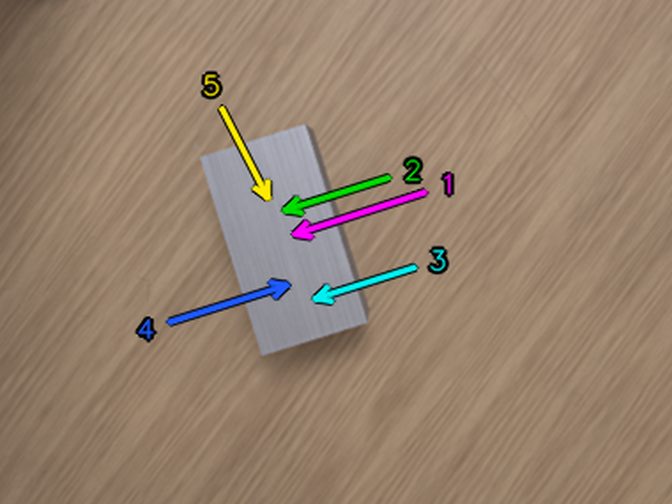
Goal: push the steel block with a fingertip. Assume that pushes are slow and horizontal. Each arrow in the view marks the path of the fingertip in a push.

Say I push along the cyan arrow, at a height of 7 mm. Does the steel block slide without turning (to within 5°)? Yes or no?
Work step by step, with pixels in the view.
The push goes from (414, 267) to (315, 298).
In the view, it goes mostly left.
The center of mass is at (288, 236).
The push's line passes below the center of mass.
Pushing left, below the center of mass, turns it clockwise.
Answer: No
